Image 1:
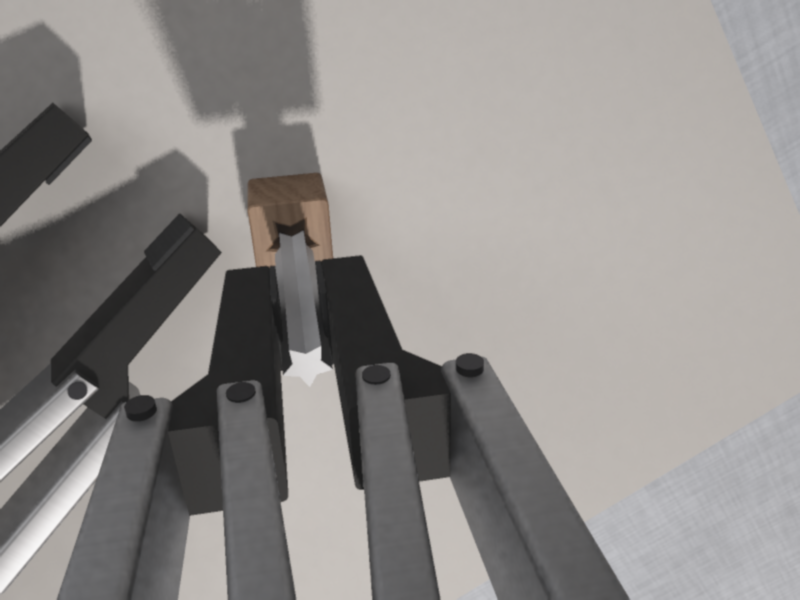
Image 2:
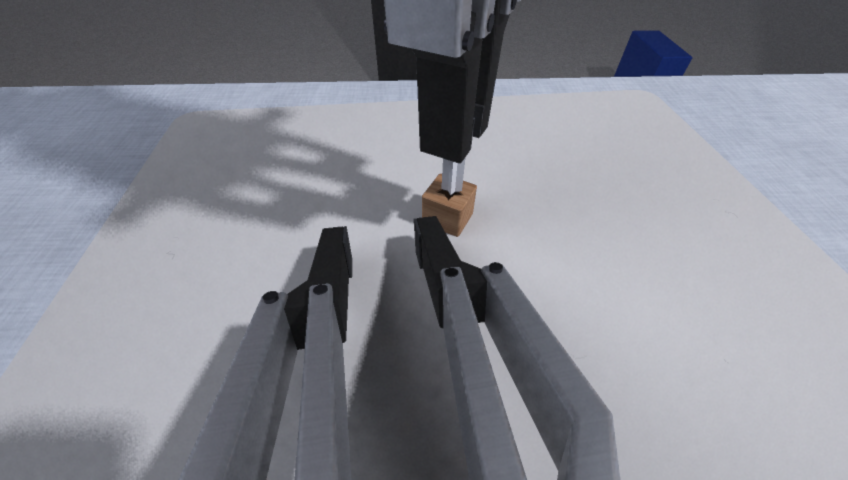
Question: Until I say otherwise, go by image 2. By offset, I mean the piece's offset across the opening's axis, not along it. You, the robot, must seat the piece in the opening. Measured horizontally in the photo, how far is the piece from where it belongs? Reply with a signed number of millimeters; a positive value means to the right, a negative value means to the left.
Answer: +0.9 mm
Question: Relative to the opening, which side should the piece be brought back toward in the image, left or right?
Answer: Left
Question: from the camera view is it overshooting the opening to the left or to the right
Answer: to the right
